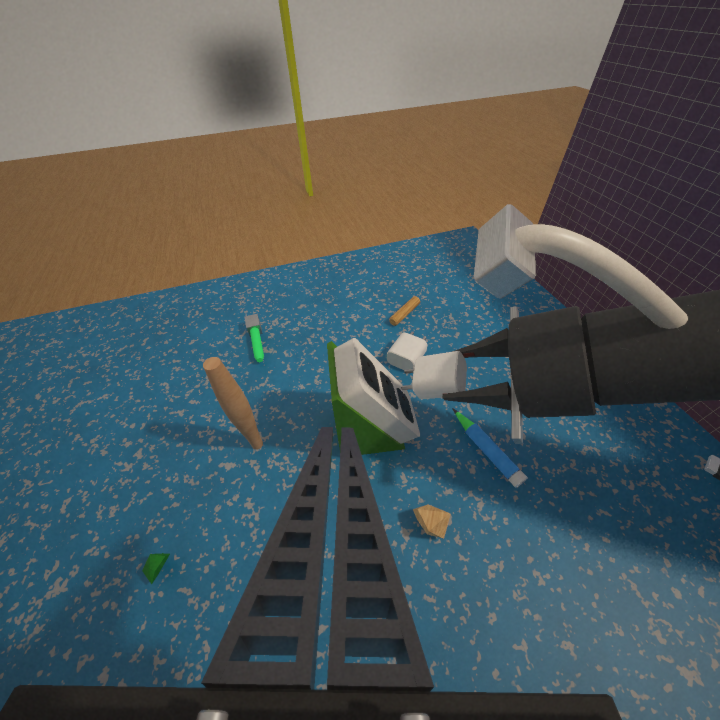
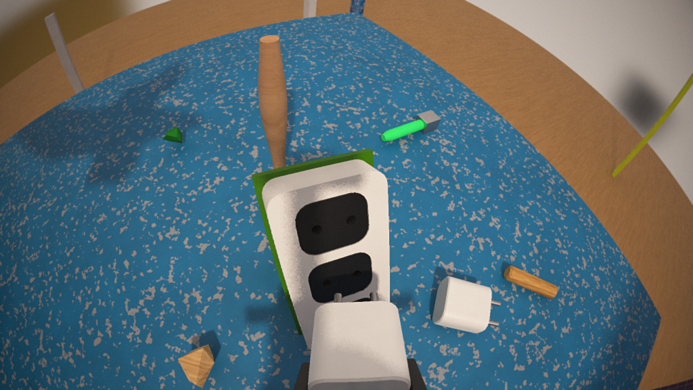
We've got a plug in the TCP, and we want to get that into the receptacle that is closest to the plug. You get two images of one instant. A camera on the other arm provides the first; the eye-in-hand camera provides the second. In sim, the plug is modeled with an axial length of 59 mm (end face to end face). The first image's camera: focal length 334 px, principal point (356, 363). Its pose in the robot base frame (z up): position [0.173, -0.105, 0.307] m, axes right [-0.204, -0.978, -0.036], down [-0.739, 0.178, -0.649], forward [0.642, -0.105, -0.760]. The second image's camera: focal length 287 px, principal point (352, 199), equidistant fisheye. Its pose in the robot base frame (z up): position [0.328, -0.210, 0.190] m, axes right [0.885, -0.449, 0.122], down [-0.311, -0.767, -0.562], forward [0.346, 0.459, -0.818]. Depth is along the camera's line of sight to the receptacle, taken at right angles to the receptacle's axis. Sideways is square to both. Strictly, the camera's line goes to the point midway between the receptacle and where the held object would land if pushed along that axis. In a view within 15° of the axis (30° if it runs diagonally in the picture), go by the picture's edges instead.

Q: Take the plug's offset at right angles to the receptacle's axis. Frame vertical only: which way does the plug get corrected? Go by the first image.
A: Toward the bottom

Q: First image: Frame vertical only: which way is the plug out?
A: Toward the top

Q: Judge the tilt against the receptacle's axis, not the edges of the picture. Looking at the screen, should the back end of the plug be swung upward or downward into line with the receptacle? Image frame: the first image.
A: upward

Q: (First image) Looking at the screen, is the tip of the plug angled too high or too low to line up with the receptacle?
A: Too high

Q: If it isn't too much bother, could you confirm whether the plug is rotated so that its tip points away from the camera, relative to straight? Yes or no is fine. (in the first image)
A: Yes

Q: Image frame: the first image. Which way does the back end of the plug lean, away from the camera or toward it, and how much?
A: Toward the camera, 13.9 degrees.

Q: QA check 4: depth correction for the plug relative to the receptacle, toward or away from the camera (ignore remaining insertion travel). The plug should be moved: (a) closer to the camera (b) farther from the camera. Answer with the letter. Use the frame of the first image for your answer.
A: b

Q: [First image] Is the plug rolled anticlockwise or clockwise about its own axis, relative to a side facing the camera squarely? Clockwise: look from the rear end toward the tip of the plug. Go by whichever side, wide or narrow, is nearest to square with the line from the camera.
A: Clockwise

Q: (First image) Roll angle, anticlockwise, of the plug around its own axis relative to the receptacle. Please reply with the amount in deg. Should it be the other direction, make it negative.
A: -3.1

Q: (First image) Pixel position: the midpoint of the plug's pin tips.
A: (403, 379)

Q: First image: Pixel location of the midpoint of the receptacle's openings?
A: (389, 389)

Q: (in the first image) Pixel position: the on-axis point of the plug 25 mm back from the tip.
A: (426, 377)

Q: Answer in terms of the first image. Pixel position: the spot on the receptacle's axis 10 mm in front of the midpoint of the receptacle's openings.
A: (397, 386)

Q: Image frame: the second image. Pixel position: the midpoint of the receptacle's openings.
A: (342, 279)

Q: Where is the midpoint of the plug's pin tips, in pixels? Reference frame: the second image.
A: (355, 294)

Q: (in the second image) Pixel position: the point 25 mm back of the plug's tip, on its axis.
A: (357, 331)

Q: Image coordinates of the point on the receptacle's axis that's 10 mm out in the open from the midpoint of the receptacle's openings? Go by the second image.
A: (348, 289)

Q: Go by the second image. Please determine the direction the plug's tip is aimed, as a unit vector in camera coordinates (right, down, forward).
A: [-0.02, -0.44, 0.90]

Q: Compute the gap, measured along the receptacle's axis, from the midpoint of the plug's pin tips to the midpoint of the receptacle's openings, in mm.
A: 18.9 mm

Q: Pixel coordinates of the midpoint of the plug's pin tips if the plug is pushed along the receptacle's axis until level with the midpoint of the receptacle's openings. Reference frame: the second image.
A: (343, 273)

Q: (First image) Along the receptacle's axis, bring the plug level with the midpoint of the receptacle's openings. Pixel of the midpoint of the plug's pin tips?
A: (387, 387)
